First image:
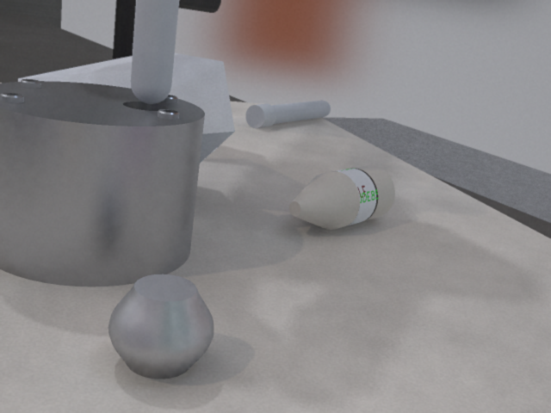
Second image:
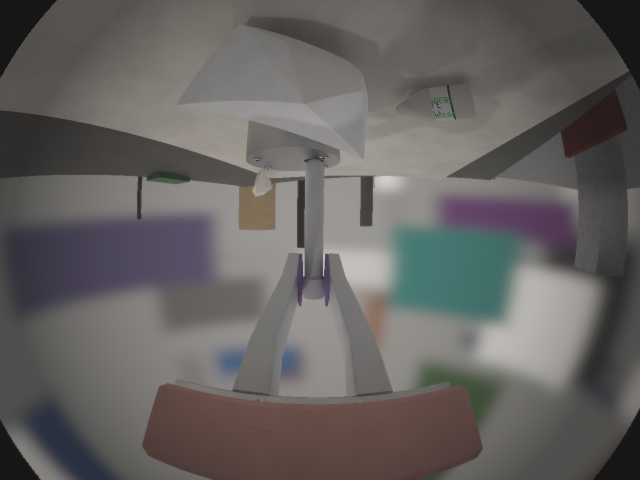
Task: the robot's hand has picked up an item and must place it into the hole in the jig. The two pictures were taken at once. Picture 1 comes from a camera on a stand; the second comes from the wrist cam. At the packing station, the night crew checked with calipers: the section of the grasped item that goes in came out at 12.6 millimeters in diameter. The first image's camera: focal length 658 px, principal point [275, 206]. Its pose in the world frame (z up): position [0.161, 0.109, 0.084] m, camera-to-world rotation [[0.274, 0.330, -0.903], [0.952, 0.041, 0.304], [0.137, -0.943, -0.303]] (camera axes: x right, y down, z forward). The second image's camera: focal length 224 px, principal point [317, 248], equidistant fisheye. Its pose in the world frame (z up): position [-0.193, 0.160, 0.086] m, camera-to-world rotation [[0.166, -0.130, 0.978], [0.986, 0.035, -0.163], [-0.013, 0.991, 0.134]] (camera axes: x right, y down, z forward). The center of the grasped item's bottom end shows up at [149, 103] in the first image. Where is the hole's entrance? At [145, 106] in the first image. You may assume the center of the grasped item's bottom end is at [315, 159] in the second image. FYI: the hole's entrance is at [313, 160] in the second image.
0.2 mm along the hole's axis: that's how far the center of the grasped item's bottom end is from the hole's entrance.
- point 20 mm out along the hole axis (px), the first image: [151, 39]
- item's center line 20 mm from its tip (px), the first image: [154, 38]
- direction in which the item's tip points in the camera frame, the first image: [-0.14, 0.94, 0.30]
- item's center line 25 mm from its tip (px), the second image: [314, 195]
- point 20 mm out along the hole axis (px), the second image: [313, 189]
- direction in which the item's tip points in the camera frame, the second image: [0.01, -0.99, -0.13]
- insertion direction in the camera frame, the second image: [0.01, -0.99, -0.13]
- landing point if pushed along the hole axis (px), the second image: [315, 159]
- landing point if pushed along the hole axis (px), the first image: [149, 103]
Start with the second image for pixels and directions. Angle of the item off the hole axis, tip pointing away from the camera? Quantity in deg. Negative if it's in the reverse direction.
0
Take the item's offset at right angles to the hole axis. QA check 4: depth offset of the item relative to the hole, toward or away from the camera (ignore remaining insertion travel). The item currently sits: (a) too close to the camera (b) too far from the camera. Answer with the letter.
a
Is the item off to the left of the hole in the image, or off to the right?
It's off to the right.
